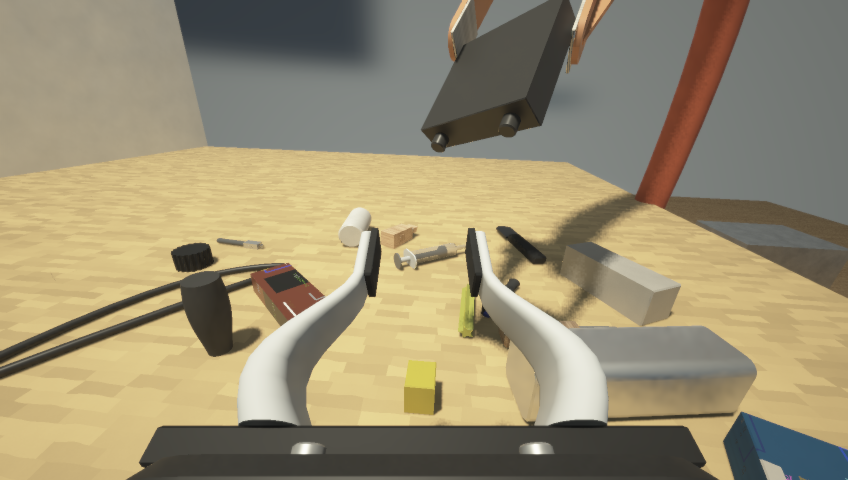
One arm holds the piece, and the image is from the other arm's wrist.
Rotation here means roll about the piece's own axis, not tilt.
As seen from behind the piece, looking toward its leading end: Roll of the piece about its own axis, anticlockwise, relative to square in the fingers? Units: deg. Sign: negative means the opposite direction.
-25.3
